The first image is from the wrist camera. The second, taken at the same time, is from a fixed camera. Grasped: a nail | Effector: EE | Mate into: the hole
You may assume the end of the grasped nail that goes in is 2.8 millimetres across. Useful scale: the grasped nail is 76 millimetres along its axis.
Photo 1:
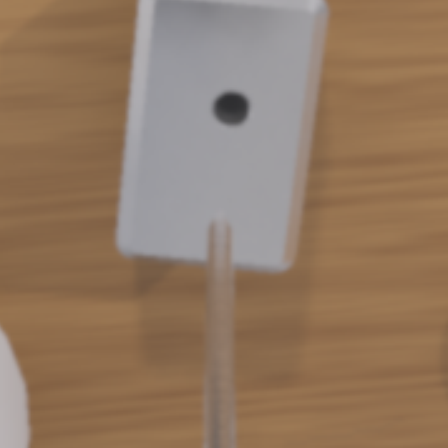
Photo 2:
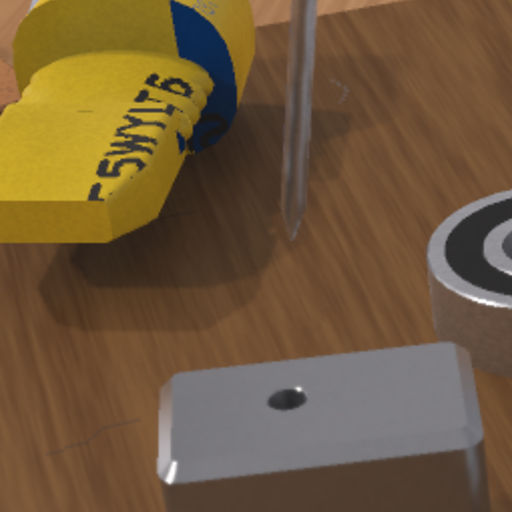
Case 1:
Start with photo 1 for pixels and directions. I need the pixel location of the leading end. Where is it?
(219, 210)
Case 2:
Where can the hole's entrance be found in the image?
(231, 109)
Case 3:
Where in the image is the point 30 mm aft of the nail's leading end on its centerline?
(219, 396)
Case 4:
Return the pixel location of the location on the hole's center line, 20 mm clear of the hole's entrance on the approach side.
(235, 178)
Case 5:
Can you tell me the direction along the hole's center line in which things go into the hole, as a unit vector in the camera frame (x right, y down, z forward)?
[0.00, -0.33, 0.94]
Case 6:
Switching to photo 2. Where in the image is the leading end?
(291, 240)
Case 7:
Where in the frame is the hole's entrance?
(287, 398)
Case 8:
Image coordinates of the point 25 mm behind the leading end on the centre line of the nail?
(302, 34)
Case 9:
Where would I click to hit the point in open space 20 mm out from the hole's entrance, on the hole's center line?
(264, 251)
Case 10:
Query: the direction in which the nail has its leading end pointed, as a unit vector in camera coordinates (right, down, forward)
[-0.14, 0.83, 0.54]
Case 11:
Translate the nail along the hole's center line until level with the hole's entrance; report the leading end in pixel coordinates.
(315, 401)
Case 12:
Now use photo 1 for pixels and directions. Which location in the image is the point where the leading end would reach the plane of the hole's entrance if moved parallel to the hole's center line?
(217, 132)
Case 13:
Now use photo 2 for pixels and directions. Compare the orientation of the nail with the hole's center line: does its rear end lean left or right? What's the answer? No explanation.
Right
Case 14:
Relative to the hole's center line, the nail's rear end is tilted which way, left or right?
Right
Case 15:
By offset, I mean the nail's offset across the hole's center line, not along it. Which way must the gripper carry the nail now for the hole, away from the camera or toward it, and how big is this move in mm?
Away from the camera, 1.6 mm.
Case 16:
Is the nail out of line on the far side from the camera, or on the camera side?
On the camera side, 1.6 mm.
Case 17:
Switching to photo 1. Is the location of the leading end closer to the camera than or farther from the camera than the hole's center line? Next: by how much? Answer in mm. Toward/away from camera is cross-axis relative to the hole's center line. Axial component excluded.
Farther, 3.0 mm
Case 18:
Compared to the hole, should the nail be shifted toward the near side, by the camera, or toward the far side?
Toward the near side, 3.0 mm.
